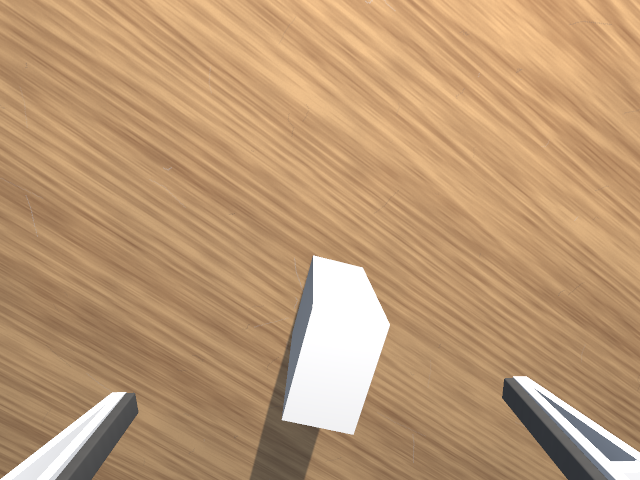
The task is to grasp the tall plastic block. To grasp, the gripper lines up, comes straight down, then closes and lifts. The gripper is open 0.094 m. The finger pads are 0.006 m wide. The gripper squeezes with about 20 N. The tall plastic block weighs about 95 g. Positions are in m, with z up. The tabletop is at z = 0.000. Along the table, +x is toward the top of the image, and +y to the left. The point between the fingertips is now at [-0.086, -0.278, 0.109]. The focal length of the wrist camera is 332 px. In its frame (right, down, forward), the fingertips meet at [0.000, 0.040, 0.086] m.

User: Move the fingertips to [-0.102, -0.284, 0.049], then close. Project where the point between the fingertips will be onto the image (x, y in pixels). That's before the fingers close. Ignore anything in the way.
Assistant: [333, 334]

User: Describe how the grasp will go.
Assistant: It's held firmly, and lifts cleanly.

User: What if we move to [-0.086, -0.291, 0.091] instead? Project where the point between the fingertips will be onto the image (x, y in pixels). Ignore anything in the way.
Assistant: [361, 354]

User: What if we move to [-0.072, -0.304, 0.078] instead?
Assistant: [395, 297]

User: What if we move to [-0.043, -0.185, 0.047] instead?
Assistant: [90, 203]

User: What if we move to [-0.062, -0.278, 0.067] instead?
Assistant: [318, 261]

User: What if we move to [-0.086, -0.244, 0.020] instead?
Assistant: [251, 278]

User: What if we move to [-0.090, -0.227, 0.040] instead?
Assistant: [206, 302]

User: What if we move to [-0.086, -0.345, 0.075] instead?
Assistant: [503, 328]
